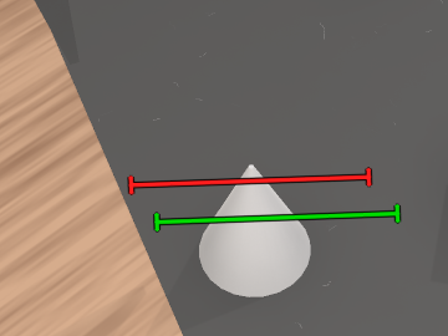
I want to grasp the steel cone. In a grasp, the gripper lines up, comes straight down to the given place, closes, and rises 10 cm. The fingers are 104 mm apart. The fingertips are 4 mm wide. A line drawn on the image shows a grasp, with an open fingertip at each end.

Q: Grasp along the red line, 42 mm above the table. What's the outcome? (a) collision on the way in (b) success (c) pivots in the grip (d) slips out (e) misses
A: d
